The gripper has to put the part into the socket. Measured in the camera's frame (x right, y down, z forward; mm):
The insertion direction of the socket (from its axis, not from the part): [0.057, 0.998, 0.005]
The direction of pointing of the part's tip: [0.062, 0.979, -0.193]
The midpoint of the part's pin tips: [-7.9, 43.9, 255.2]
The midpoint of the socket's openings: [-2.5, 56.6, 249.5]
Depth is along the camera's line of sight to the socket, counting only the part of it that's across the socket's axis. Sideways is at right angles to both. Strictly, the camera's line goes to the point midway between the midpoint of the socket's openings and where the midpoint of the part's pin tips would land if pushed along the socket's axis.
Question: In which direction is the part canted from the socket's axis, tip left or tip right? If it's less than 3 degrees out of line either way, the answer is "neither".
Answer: neither
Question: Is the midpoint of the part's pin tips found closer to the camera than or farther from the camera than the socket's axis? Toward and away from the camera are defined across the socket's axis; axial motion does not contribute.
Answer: Farther
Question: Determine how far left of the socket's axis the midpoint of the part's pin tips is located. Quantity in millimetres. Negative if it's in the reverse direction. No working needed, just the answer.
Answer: +4.5
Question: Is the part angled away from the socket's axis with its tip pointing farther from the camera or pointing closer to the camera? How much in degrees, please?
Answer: Closer, 11 degrees
